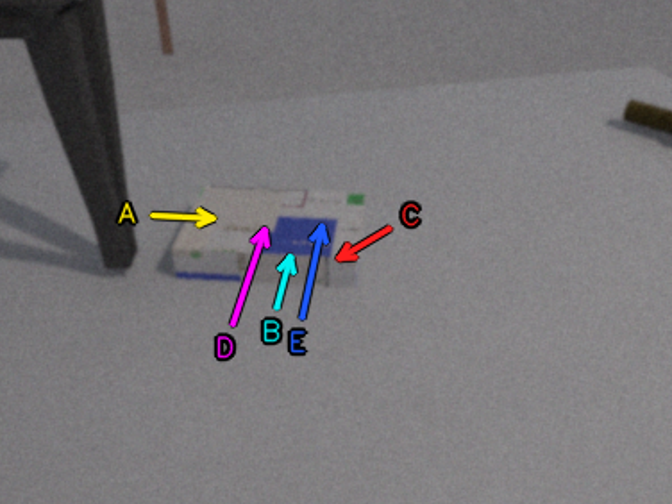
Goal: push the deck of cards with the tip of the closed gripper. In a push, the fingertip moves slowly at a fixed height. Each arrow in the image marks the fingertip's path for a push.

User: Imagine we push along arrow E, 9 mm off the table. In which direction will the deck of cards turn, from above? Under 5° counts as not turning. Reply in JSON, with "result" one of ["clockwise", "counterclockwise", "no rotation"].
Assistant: {"result": "counterclockwise"}
